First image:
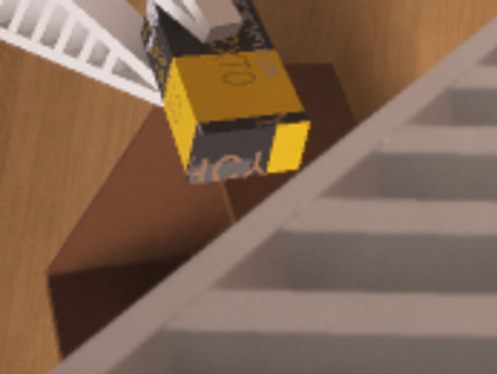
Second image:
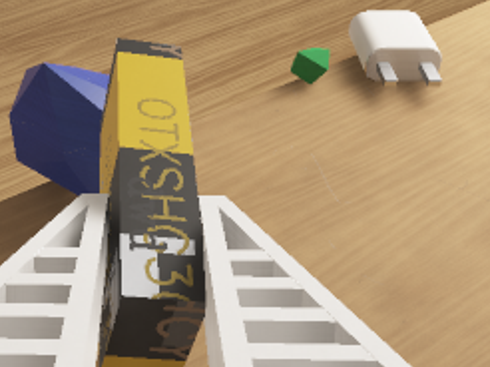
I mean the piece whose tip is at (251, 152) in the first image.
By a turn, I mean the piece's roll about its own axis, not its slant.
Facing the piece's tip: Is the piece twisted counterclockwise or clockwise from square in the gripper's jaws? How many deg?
counterclockwise, 10 deg
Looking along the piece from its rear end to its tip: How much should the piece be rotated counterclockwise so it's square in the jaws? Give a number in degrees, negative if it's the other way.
10
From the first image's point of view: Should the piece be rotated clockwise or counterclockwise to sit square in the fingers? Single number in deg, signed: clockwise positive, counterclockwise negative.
10
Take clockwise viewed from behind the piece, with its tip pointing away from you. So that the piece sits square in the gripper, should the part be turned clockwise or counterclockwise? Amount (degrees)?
counterclockwise, 10 deg
